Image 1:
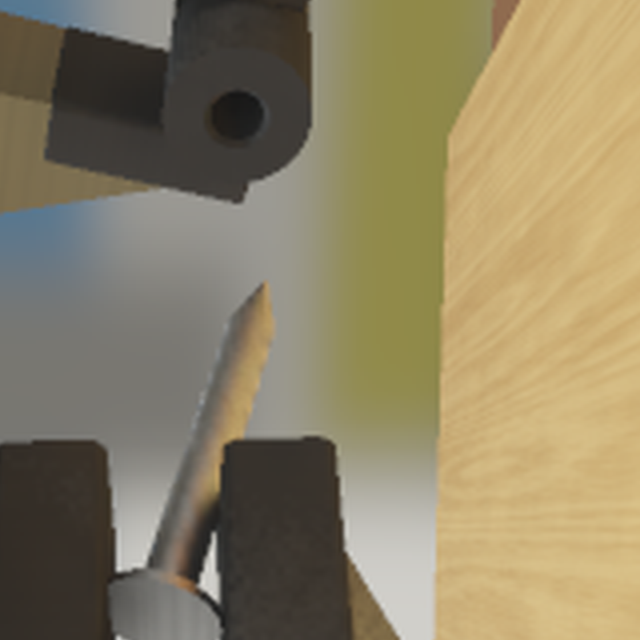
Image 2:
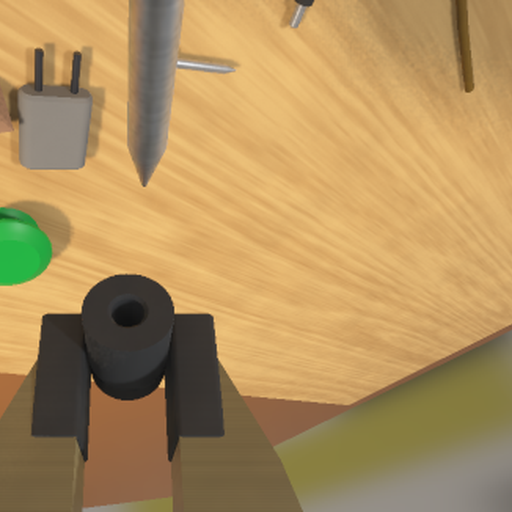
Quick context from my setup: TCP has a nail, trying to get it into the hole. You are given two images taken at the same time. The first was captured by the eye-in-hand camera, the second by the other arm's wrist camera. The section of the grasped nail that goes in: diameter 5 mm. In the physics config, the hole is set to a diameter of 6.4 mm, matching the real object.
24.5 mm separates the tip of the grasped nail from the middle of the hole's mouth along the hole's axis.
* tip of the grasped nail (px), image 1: (265, 283)
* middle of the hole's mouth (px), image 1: (236, 119)
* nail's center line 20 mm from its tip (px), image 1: (223, 413)
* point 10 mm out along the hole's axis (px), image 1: (234, 172)
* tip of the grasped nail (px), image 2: (144, 184)
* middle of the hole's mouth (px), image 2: (127, 310)
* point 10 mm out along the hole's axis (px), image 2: (128, 276)
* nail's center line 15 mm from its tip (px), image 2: (150, 89)
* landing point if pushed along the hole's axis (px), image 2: (139, 291)
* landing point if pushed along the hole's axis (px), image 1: (268, 144)
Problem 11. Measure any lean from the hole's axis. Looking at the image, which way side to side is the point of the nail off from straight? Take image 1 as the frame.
Right
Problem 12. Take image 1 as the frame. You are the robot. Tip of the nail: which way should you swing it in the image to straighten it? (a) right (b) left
b
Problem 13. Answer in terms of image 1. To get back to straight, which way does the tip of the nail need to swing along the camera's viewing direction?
Toward the camera
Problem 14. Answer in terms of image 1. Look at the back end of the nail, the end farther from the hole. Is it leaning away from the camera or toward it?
Toward it
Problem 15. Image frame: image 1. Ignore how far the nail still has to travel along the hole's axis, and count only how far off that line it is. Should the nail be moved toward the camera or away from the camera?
toward the camera
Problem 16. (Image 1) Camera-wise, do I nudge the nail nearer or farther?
nearer
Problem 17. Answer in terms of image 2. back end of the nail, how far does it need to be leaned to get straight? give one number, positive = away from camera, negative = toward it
+11.1°
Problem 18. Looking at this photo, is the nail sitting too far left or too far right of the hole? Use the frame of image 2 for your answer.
It's sitting too far right.
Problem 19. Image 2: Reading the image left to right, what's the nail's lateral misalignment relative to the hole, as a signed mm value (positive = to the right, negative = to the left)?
+2.1 mm
